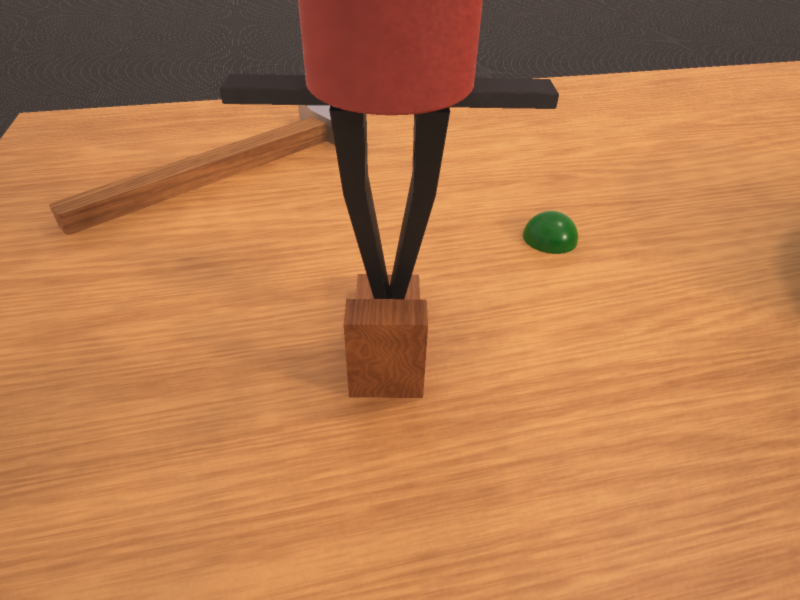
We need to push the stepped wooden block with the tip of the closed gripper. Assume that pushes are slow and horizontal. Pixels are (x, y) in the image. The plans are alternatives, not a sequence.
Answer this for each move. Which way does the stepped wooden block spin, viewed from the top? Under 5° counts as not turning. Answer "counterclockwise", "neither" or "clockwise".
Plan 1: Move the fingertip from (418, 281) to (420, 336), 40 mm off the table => clockwise
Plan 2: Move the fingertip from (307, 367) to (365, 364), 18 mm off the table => counterclockwise
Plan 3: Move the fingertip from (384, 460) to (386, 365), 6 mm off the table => neither
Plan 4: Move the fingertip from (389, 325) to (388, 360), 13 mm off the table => neither
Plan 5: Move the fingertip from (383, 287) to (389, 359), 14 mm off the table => neither
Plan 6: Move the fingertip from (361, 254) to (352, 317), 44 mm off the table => counterclockwise
